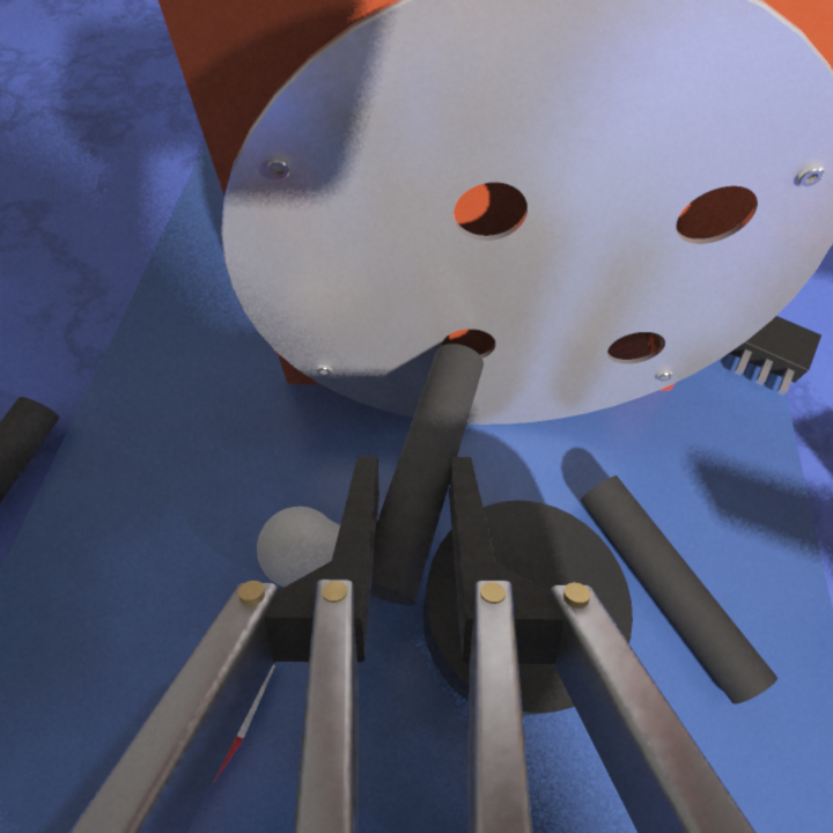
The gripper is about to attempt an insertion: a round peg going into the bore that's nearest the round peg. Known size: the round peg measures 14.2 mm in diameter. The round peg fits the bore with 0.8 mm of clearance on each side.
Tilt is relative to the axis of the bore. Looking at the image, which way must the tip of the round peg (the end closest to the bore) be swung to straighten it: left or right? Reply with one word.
left
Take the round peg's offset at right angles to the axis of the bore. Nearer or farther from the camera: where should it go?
nearer
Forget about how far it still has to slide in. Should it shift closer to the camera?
Yes
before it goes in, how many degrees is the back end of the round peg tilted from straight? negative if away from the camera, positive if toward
+3°
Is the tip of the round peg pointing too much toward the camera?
No
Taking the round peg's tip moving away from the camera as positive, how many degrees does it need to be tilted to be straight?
-3°
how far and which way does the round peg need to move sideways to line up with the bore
3 mm right
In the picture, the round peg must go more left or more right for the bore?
More right
